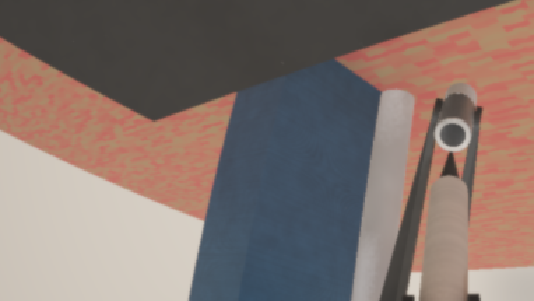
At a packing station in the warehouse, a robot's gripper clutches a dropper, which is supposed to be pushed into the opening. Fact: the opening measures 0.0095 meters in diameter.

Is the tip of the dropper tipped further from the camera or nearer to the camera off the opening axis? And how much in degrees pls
nearer, 1°
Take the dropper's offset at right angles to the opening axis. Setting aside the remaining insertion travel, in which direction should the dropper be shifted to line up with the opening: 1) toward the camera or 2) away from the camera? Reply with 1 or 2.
1
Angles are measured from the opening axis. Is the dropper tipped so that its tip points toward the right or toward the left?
Its tip points toward the left.
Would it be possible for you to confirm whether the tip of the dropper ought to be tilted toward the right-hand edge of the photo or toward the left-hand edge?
It ought to be tilted toward the right-hand edge.
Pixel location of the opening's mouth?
[452, 135]
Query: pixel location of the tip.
[450, 153]
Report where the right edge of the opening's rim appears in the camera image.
[465, 137]
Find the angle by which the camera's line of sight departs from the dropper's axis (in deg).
27°
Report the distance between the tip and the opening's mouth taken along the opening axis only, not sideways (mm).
6.2 mm
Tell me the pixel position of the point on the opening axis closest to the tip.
[451, 142]
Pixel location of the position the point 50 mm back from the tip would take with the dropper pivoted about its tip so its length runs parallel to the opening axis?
[434, 228]
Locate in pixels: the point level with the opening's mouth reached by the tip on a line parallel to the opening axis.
[452, 146]
